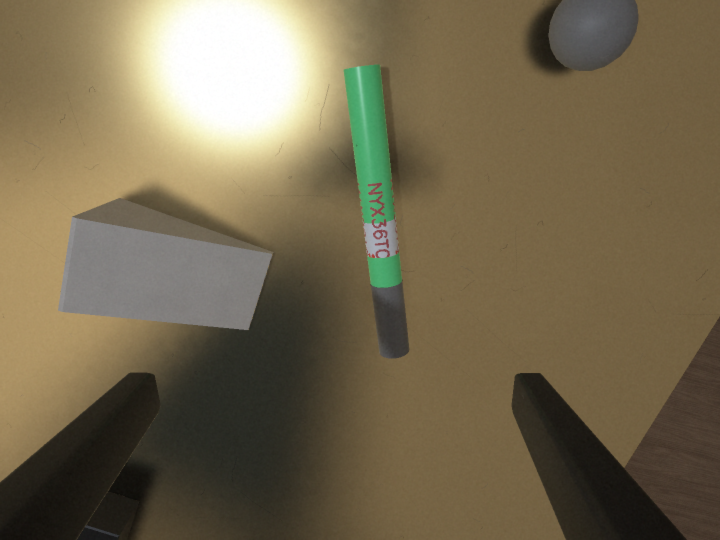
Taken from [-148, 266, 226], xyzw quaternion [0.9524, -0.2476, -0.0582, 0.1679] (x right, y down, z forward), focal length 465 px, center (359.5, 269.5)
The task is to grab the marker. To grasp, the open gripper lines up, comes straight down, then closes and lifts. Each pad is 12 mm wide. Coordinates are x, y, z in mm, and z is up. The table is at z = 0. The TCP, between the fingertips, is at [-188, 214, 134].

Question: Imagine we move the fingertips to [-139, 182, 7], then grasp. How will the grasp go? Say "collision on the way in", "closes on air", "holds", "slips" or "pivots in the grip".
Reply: collision on the way in

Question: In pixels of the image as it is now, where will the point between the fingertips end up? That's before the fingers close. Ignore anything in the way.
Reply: [473, 245]

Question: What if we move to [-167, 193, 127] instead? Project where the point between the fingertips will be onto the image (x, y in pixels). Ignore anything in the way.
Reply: [448, 406]

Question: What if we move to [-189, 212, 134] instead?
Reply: [335, 399]

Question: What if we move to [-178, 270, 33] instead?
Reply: [303, 126]

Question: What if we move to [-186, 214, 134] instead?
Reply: [339, 387]
